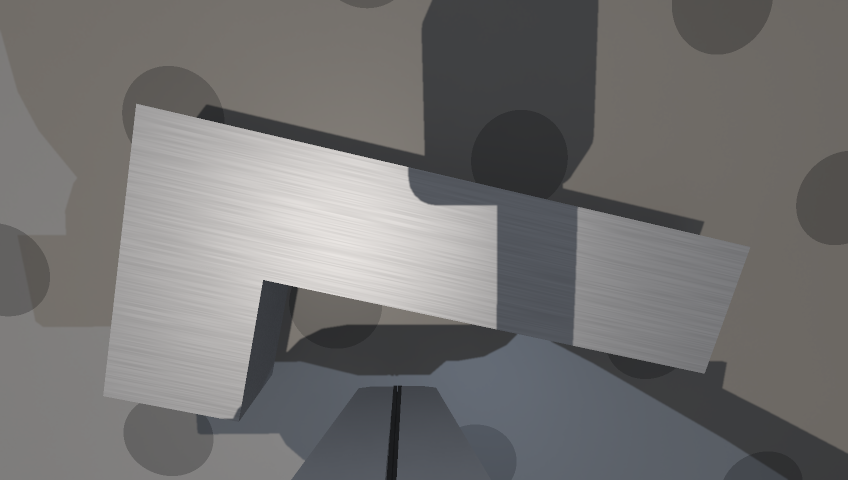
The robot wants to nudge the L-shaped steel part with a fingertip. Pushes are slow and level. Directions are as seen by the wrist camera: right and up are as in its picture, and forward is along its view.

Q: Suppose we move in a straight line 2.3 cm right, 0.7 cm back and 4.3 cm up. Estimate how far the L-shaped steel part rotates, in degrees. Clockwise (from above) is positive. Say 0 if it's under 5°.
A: -19

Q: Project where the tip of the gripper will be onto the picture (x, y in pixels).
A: [494, 216]

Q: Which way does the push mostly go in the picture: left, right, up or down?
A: up

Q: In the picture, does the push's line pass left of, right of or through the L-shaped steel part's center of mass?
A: Right of it
